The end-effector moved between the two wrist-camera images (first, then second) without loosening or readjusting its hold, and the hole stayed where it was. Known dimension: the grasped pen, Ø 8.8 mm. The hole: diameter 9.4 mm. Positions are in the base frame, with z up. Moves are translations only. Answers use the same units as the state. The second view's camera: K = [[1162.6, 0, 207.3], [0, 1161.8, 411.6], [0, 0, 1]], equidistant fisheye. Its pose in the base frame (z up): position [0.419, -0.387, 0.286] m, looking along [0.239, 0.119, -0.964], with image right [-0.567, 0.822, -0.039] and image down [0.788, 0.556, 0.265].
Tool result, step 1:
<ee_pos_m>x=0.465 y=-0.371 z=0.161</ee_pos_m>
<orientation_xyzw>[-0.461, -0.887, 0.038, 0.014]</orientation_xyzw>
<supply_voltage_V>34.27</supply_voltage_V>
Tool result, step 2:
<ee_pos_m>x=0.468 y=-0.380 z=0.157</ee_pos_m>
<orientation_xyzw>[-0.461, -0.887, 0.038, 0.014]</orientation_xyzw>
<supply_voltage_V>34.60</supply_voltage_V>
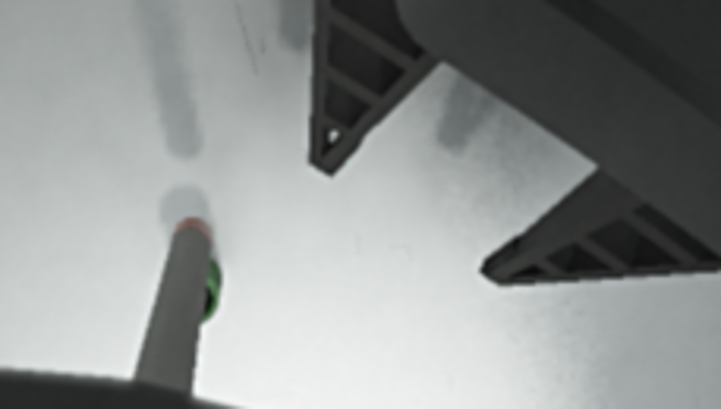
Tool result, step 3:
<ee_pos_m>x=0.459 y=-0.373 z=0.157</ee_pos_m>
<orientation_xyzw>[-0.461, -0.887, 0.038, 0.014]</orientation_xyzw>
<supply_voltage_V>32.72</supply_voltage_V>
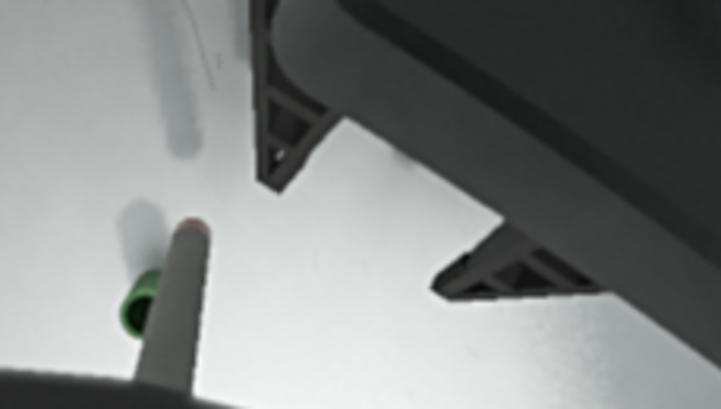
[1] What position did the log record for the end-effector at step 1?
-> x=0.465 y=-0.371 z=0.161
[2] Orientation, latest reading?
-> [-0.461, -0.887, 0.038, 0.014]
